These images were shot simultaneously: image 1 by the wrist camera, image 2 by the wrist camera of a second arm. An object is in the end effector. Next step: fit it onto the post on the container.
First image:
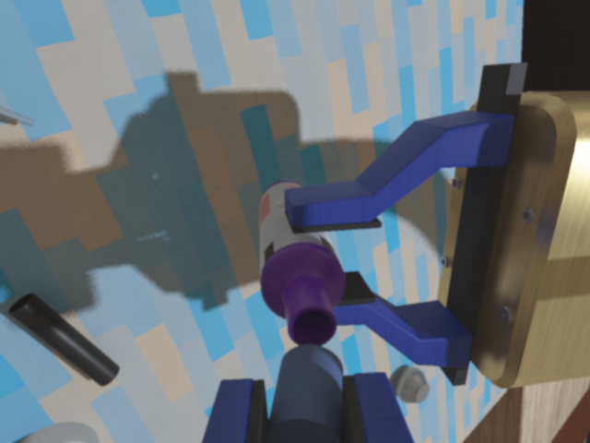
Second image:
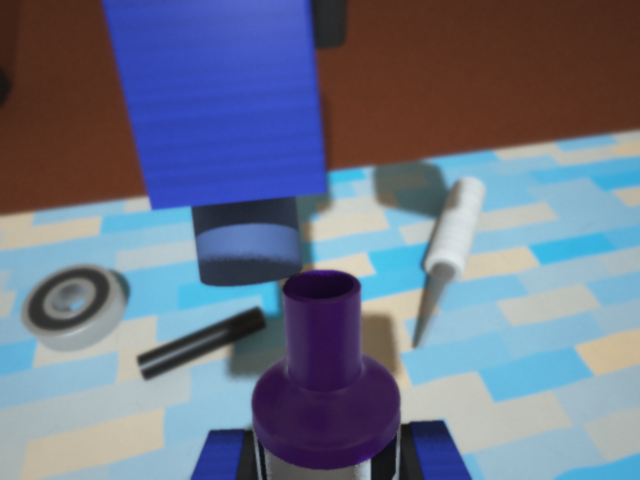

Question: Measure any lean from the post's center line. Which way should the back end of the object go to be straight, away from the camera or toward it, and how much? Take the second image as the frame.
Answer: Toward the camera, 13 degrees.

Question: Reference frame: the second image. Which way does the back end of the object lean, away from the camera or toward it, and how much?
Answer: Away from the camera, 13 degrees.

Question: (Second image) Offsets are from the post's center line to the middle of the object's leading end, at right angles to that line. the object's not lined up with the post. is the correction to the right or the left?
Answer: to the right

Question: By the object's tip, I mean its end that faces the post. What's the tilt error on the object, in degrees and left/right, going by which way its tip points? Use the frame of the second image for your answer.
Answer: 2° right

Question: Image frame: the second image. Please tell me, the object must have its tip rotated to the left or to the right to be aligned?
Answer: To the left.

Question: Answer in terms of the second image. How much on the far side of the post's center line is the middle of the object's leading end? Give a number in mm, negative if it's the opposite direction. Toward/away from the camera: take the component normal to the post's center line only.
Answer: 1

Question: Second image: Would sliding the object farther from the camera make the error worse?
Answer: Yes
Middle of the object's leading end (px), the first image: (311, 368)
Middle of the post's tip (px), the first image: (312, 328)
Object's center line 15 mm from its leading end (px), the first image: (305, 424)
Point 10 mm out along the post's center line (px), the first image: (319, 357)
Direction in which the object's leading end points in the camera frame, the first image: [0.12, -0.40, 0.91]
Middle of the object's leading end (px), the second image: (252, 275)
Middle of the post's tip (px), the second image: (321, 284)
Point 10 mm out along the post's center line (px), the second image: (319, 219)
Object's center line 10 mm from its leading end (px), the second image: (245, 208)
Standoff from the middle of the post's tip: 2 mm
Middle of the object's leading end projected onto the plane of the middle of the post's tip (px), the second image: (253, 285)
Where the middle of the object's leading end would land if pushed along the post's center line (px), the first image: (310, 363)
